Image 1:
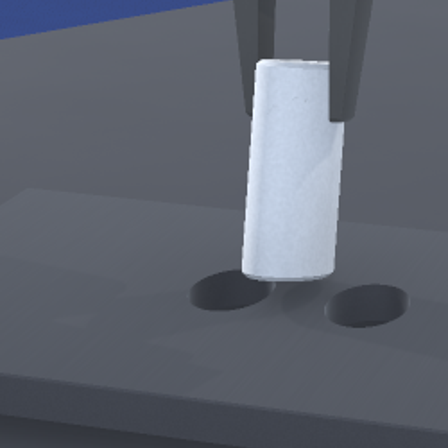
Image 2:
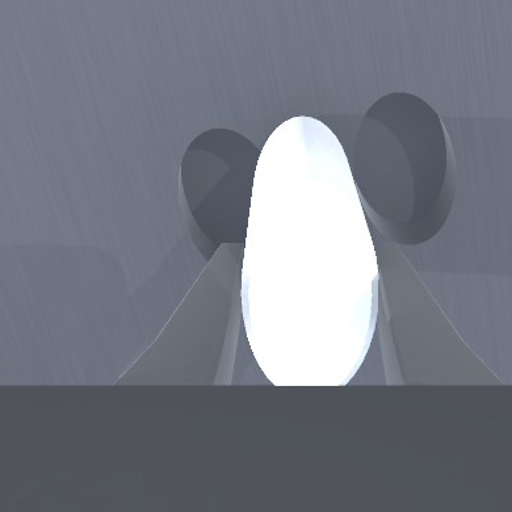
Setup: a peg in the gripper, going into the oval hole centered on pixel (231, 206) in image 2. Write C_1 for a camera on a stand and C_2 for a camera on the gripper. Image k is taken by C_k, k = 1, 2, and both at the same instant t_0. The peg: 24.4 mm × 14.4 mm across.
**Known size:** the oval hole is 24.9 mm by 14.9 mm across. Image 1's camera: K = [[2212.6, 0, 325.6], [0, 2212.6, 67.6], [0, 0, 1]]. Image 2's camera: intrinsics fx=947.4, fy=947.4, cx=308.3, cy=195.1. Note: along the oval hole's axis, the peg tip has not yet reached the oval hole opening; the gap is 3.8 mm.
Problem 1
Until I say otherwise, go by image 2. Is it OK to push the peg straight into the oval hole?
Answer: No. Tilt the peg's back end 11.2° away from the viewer, pivoting on its leading end. Twist it 10.8° anticlockwise, as seen from its back end. Shift the peg 10 mm to the left and 2 mm away from the viewer. Then slide it straight in.
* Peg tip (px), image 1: [287, 274]
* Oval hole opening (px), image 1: [231, 289]
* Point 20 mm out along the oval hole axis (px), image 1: [233, 185]
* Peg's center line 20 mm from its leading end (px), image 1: [295, 166]
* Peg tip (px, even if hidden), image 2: [302, 199]
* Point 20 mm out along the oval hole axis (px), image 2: [231, 274]
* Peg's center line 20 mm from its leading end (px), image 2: [306, 241]
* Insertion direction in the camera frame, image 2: [-0.07, -0.43, 0.90]
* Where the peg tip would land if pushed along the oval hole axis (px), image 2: [301, 187]
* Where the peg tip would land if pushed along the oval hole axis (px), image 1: [287, 294]

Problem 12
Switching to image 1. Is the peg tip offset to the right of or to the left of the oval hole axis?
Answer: Right

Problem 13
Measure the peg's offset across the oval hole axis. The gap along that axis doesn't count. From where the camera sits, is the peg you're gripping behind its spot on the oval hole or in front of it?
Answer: In front

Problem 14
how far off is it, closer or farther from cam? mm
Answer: closer, 2 mm
